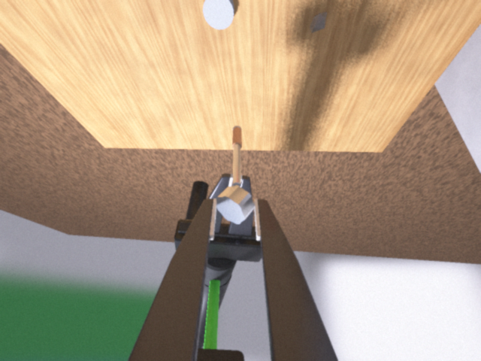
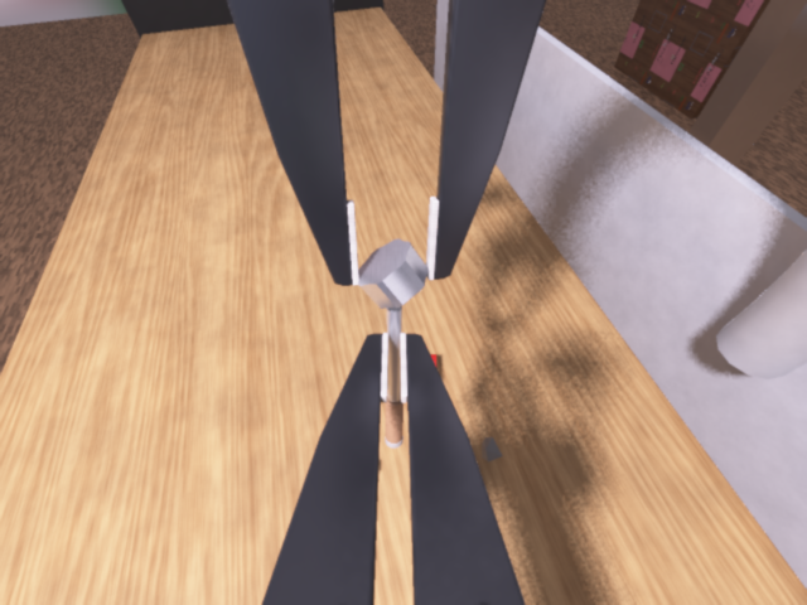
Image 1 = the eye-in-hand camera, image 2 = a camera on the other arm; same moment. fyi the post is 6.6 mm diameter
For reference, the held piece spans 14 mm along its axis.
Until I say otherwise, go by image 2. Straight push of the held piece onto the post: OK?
Not yet. Tilt the held piece's tail end 33.8° right and 6.2° to the far side, pivoting on its leading end. Move the held piece 3.1 mm left and 2.0 mm to the far side. Then push it straight on.
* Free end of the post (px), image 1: (236, 185)
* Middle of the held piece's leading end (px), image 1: (240, 198)
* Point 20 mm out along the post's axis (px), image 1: (236, 205)
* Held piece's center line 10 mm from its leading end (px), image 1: (232, 207)
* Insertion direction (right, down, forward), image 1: [-0.01, -0.66, 0.75]
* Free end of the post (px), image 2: (394, 306)
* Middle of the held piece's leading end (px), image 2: (402, 285)
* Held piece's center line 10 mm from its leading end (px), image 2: (388, 268)
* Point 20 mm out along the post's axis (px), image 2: (394, 264)
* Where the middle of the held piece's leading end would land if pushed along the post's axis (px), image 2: (401, 309)
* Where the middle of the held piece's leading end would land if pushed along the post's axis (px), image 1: (240, 188)
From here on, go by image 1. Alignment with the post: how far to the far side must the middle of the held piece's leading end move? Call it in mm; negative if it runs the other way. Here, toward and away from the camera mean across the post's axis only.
-2.5
